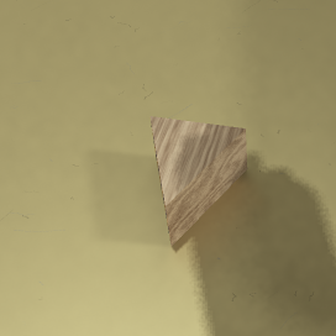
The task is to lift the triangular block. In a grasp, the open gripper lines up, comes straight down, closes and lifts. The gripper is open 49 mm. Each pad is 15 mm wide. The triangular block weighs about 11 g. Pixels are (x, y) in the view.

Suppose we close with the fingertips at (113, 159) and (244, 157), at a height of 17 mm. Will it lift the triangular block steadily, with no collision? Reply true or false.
true
